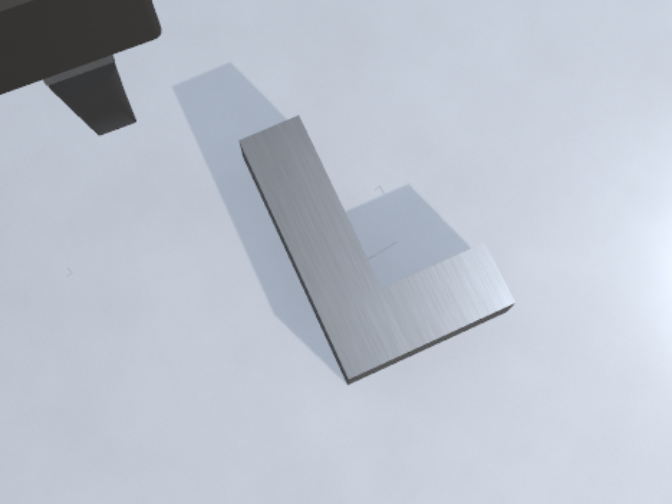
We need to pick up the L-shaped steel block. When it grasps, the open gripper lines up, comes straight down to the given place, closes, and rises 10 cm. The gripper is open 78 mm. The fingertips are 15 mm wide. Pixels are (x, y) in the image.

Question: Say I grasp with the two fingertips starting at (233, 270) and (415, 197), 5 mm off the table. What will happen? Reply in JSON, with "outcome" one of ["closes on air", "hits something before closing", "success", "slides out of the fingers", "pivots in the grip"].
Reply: {"outcome": "success"}
